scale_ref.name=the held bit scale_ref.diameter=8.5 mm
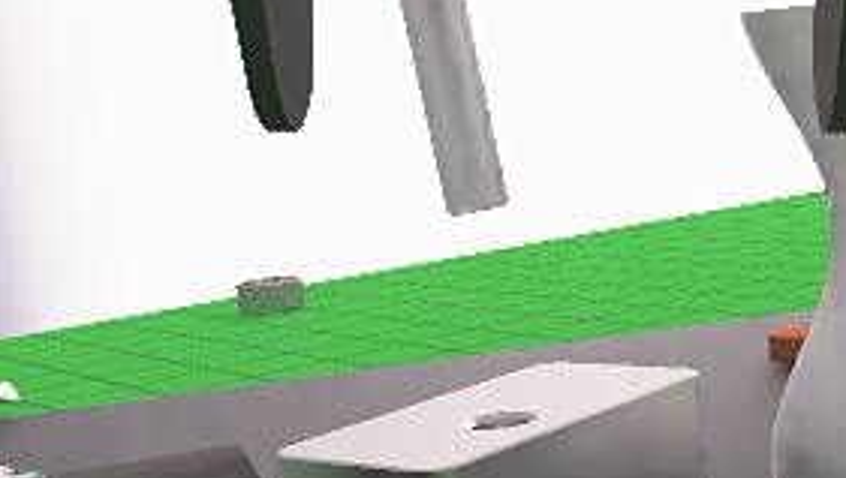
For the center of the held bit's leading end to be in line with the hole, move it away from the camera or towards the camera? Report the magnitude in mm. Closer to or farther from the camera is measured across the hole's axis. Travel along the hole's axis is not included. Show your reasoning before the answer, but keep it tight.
Bottom at (479,211), hole at (500,420)
Gap along the axis ≈ 29.3 mm
Pushed straight in, it lands at (504,425)
Its miss has a component of 5.7 px towards the camera
Scale that way ≈ 1.56 px/mm
Offset = 5.7 / 1.56 = 3.7 mm
Answer: 3.7 mm away
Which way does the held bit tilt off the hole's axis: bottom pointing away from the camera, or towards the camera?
towards
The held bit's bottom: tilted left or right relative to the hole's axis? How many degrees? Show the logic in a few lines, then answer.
Bottom at (479,211)
20 mm back along its center line: (446,61)
If it were straight, that would be at (460,57)
The difference has a component of 15.2 px left
At about 7.71 px/mm, that's 15.2 / 7.71 = 2.0 mm
Its back end leans asin(2.0 / 20) = 6° that way, so its bottom points right
Answer: 6° right
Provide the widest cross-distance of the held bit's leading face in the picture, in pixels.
51
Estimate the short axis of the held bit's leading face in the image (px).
1
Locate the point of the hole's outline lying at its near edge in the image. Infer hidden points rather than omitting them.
(500,427)
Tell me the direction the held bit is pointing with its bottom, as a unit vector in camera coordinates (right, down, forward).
[0.20, 0.97, 0.14]
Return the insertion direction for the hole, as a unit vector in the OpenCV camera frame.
[0.09, 0.97, 0.24]
